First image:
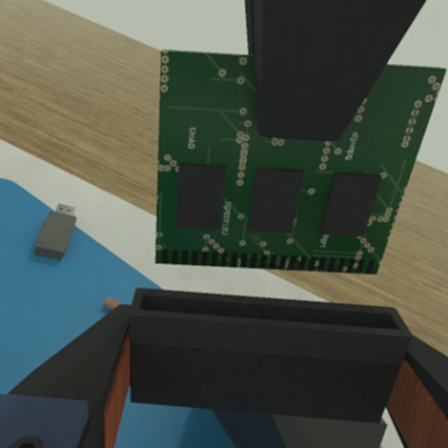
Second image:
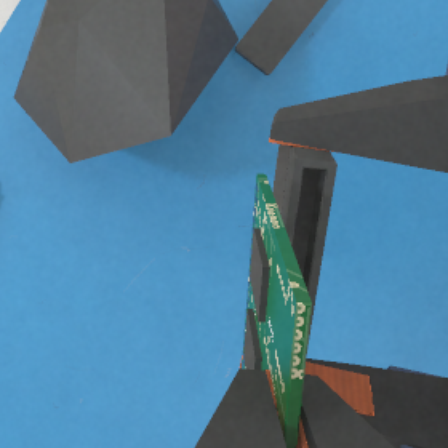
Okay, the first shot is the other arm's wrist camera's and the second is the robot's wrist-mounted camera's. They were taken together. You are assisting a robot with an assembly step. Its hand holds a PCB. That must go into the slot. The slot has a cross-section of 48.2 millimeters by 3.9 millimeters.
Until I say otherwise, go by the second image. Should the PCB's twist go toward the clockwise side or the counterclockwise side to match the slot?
clockwise
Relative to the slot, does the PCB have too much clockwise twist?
No.
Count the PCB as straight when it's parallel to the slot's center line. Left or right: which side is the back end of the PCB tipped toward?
Right
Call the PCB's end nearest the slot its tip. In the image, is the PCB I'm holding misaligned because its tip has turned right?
No
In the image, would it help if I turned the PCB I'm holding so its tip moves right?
Yes
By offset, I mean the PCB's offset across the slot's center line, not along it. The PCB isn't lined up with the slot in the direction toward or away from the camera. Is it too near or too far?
Too near
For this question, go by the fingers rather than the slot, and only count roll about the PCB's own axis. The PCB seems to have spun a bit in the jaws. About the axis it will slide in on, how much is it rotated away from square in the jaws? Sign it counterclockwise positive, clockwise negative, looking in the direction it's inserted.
2°
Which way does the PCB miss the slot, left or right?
left
